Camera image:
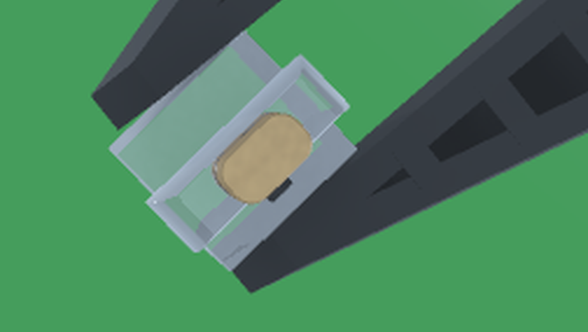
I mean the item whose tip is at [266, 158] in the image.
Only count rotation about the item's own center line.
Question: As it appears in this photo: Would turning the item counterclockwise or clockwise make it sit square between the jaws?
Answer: Clockwise

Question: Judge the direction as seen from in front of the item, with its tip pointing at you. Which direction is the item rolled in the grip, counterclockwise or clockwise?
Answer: Counterclockwise

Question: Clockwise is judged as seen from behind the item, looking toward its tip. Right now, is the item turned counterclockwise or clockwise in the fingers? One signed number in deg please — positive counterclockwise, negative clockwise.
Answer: -5

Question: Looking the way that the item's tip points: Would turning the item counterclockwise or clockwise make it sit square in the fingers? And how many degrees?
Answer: Counterclockwise, 5°
